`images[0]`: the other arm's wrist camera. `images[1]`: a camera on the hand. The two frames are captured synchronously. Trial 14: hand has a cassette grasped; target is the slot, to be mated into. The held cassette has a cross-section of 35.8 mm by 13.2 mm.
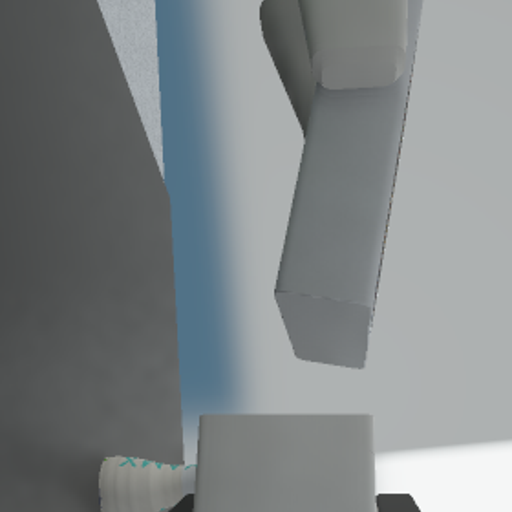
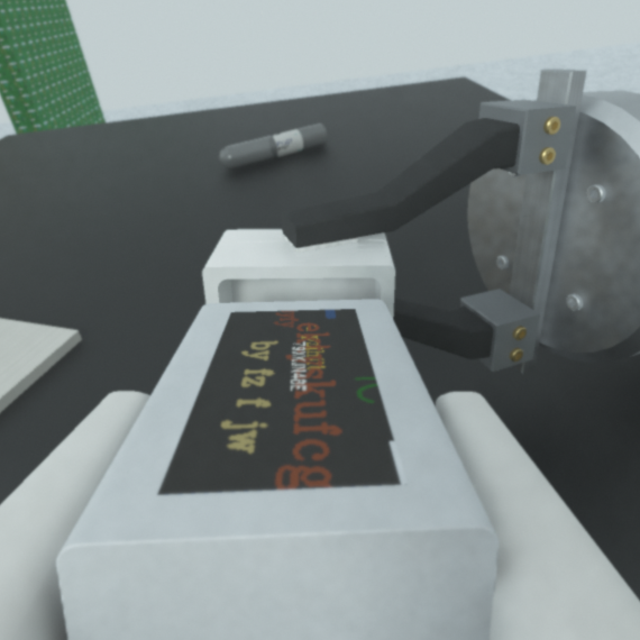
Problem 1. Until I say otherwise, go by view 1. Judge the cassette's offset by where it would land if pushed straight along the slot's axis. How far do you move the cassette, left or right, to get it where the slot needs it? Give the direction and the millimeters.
4 mm left

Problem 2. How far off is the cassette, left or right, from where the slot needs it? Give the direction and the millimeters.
4 mm right

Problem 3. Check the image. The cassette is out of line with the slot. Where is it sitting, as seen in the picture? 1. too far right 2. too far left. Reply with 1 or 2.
1

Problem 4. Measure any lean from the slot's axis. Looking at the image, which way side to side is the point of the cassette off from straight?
Left

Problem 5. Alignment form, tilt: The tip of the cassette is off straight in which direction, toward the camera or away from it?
The tip is off straight by 3.9° away from the camera.

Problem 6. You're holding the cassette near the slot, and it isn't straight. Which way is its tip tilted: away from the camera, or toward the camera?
away
